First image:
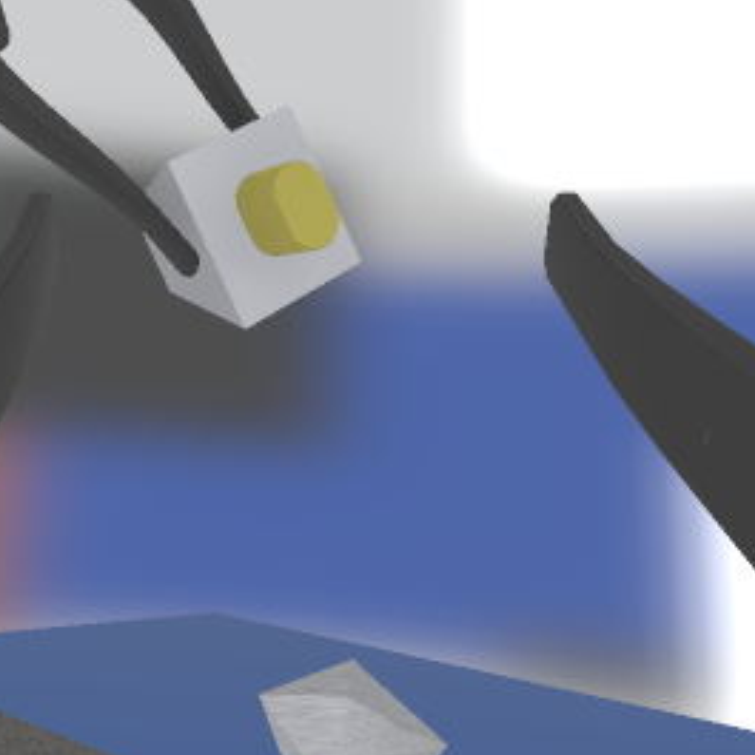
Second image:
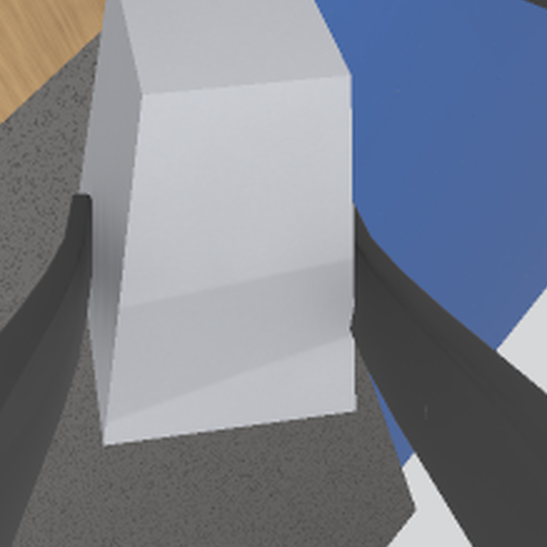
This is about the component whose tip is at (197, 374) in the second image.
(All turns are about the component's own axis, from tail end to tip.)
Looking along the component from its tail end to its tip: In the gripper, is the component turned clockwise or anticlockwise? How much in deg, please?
Anticlockwise, 8°
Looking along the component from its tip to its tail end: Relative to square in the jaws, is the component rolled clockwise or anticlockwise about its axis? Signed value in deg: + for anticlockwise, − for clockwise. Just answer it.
-8
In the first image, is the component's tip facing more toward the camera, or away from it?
Toward
